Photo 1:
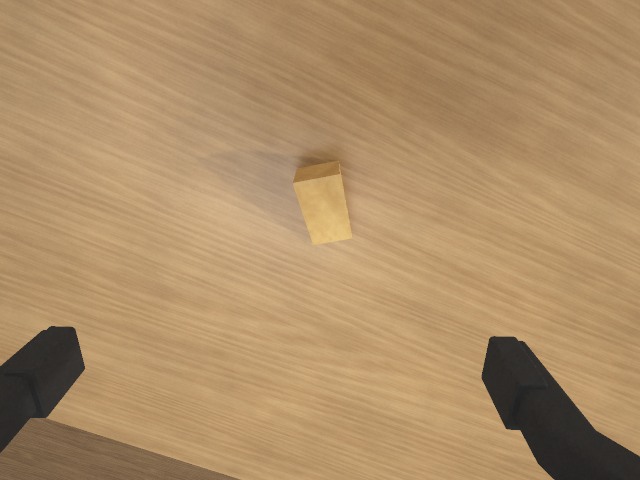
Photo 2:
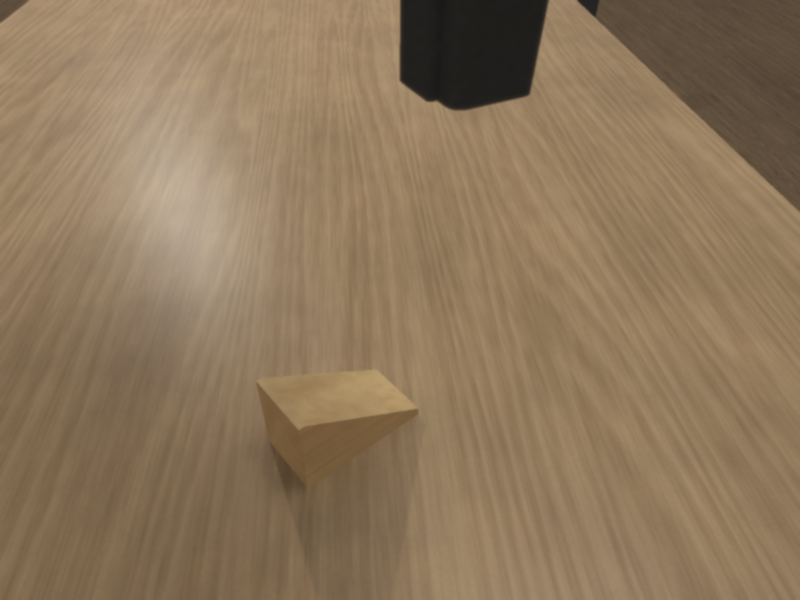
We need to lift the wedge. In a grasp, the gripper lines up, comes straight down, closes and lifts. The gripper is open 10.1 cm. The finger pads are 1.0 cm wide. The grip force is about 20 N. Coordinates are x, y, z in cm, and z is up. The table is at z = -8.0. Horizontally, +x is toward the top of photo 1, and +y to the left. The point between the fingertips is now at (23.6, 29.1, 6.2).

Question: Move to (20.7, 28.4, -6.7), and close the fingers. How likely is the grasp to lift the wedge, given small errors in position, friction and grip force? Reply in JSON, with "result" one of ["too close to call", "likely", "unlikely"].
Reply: {"result": "unlikely"}

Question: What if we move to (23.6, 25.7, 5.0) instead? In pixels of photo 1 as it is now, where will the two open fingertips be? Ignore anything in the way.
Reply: (227, 321) and (594, 330)

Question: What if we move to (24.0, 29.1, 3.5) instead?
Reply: (126, 281) and (456, 288)
